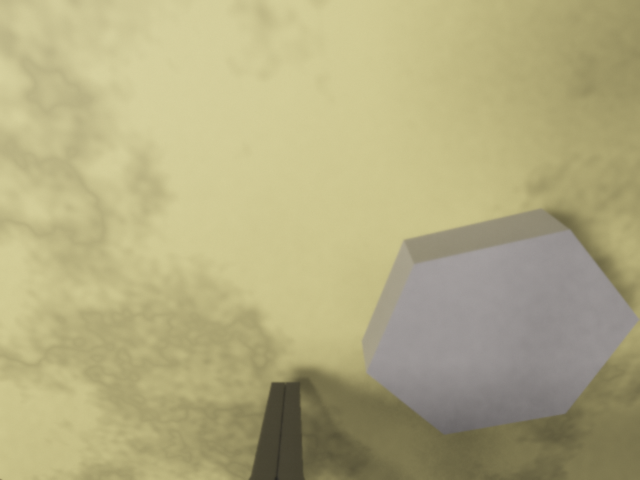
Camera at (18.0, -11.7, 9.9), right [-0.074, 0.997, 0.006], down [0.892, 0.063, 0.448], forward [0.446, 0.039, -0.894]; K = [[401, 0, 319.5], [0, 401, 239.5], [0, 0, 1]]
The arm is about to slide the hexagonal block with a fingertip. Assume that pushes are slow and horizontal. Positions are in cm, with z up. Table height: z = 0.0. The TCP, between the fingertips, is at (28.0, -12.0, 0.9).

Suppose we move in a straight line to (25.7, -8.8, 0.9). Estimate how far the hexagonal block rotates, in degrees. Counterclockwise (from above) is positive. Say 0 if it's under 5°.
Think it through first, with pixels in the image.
The push goes from (286, 395) to (400, 343).
In the image, it goes mostly right.
The center of mass is at (488, 331). Projected to the push's height, it's at (491, 336).
The push's line passes above the center of mass.
Pushing right, above the center of mass, turns it clockwise.
Answer: -7

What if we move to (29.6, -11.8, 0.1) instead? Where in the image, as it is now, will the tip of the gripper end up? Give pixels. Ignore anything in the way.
(292, 408)

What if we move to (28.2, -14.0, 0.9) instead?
(222, 395)

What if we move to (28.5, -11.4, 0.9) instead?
(303, 406)
